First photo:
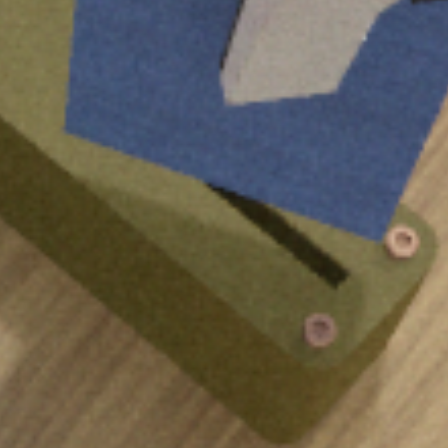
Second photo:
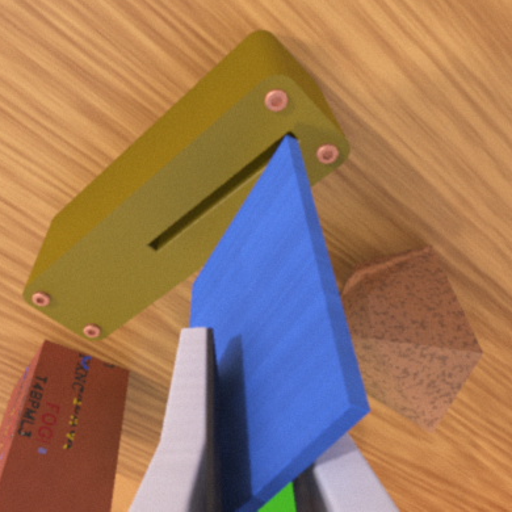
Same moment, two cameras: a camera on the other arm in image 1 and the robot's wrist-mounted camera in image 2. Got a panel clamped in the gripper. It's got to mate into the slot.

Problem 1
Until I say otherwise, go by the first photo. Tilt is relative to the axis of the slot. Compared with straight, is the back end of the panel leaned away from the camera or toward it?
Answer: Away from the camera

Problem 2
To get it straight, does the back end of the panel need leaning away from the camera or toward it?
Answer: Toward the camera

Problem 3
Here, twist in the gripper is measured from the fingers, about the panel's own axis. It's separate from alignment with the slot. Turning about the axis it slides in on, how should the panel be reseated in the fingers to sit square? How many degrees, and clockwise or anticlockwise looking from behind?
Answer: 31 degrees anticlockwise

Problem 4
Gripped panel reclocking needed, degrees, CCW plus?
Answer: +31°

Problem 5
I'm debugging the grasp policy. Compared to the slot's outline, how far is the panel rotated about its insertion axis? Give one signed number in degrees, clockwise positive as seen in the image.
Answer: -21°

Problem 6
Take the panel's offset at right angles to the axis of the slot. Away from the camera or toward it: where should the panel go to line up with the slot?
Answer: Away from it

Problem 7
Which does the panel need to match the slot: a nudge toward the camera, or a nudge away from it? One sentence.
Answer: It needs a nudge away from the camera.

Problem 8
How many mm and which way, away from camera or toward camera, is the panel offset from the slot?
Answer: 4.7 mm toward the camera.
